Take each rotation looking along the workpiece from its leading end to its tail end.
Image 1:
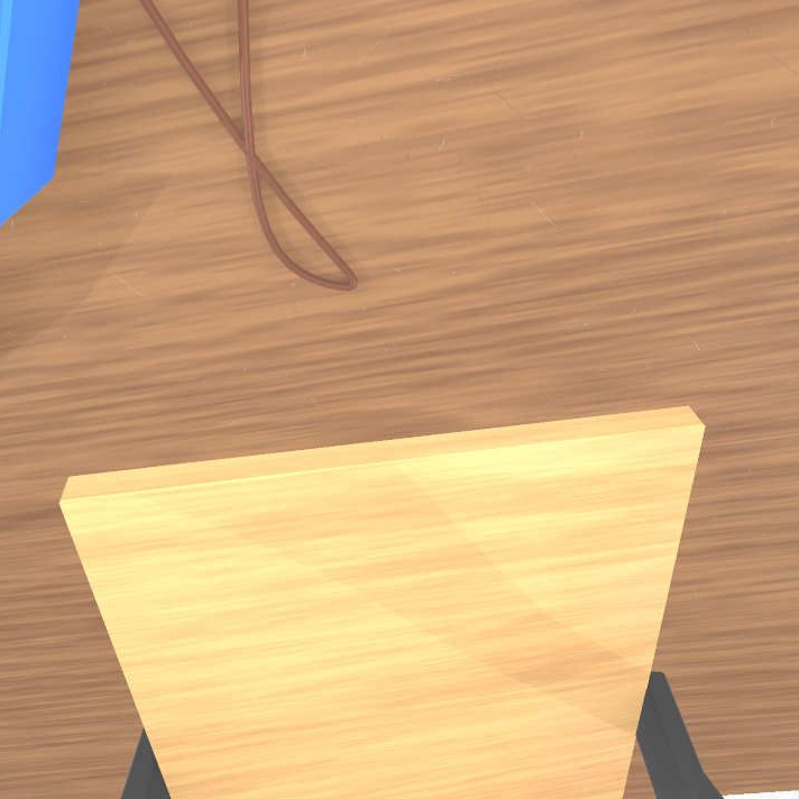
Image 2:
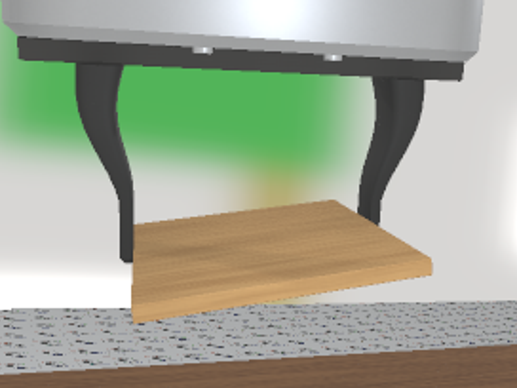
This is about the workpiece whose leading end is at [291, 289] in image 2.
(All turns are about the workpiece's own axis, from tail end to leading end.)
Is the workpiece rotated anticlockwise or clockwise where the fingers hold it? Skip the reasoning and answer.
anticlockwise
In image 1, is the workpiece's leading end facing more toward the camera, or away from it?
toward
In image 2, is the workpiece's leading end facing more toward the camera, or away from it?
toward
